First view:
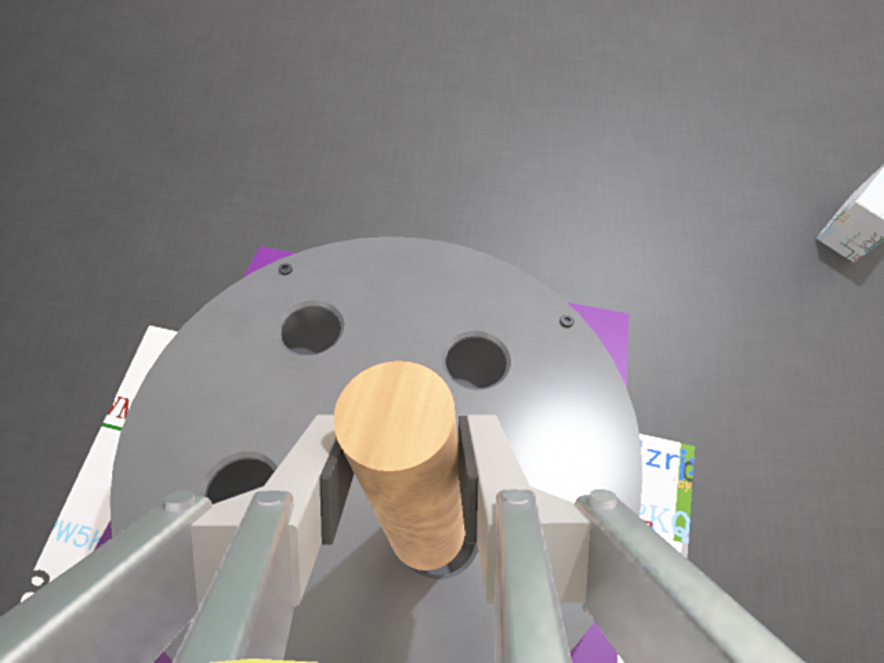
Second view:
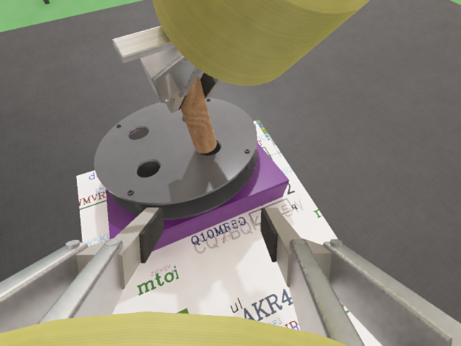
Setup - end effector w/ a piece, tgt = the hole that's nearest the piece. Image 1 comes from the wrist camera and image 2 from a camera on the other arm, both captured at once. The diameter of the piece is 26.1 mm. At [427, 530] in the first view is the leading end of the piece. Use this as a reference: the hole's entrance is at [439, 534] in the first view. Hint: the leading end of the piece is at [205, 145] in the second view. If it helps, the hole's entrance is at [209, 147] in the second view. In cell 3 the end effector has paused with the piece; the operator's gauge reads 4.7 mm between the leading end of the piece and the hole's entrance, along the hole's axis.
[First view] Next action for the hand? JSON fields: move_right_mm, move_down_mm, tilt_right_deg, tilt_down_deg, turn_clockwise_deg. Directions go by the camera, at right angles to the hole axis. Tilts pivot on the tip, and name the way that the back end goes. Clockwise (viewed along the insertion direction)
{"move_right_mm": 4.2, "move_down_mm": 0.1, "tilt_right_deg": 5, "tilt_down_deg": 1, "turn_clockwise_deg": 0}

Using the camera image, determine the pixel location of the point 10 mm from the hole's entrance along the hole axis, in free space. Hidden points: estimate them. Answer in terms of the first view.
[439, 526]

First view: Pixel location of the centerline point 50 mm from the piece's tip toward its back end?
[412, 478]

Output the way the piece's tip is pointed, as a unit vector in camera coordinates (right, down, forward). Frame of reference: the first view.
[0.05, 0.57, 0.82]

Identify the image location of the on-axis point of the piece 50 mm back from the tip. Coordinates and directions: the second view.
[194, 109]

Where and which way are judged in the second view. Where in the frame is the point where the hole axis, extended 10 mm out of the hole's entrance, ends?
[208, 140]

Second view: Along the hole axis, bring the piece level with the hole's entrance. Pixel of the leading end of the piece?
[206, 148]

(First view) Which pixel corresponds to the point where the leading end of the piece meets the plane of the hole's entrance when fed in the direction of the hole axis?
[427, 533]

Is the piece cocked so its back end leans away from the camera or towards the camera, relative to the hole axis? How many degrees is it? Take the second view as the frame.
Towards, 1.2°
